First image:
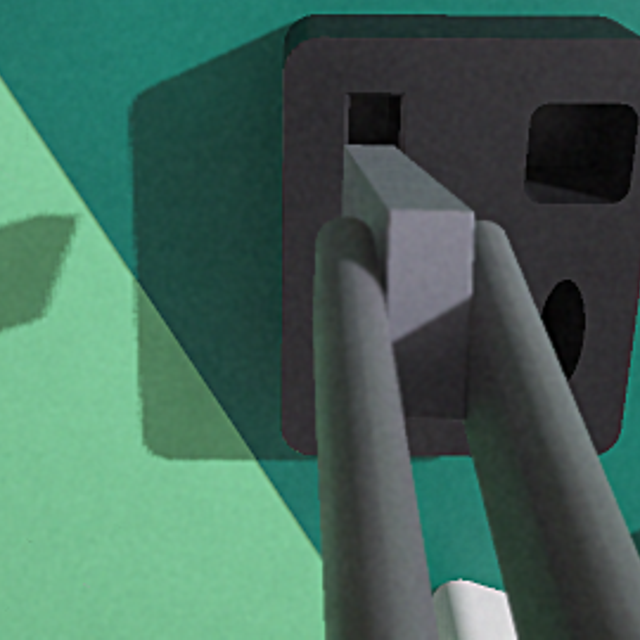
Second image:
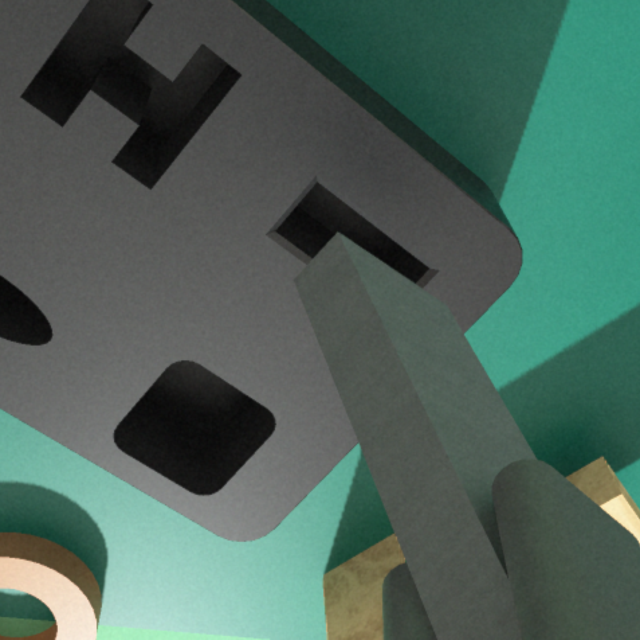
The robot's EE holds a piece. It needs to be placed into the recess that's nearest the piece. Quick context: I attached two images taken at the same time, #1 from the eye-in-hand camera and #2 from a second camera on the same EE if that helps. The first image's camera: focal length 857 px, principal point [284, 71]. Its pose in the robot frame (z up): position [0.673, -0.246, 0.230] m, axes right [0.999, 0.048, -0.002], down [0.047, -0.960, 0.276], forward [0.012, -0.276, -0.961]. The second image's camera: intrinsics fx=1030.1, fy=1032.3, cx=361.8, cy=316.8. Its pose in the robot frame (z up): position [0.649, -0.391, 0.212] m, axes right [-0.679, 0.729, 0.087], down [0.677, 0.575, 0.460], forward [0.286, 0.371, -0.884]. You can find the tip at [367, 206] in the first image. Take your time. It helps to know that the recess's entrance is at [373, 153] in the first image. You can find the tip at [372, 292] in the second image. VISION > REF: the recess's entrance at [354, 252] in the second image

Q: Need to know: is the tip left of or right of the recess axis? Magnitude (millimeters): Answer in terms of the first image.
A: Left, 4.5 mm

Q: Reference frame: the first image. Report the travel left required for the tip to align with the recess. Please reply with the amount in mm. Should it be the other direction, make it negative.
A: -4.5

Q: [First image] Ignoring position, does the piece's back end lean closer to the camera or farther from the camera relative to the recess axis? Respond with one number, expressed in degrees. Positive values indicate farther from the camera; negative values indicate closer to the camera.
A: -14

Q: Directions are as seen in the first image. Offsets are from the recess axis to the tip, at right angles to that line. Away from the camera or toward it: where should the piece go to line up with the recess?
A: Toward it

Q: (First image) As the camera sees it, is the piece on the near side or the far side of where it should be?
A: the far side

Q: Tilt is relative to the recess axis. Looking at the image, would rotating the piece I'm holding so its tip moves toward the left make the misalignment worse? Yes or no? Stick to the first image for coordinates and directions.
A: Yes

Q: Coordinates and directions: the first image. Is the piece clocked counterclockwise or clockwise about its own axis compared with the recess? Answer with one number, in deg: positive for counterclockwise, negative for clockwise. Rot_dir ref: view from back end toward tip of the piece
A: -1

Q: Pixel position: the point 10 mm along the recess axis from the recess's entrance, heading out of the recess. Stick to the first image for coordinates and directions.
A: [377, 168]

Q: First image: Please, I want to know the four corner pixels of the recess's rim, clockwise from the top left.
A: [349, 97], [402, 98], [397, 206], [346, 206]

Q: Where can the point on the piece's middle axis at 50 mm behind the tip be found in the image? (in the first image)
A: [397, 260]

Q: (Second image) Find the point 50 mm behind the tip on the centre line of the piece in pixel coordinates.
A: [477, 504]

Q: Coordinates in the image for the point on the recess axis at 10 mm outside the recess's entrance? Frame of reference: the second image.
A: [358, 274]

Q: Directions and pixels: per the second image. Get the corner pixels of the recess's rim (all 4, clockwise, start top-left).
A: [317, 183], [431, 271], [388, 316], [274, 233]

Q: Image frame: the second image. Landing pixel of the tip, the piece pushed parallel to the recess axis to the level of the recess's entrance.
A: [359, 231]

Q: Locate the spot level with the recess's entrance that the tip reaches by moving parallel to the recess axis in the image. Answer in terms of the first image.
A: [357, 161]

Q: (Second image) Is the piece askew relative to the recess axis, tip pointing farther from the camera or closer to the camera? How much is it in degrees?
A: Closer, 12°

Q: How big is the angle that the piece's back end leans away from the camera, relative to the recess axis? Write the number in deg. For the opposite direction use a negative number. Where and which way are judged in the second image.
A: 12

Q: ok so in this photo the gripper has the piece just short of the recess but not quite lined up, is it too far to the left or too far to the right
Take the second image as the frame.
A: too far to the right

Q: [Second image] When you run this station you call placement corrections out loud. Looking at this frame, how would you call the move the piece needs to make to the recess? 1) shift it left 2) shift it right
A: 1
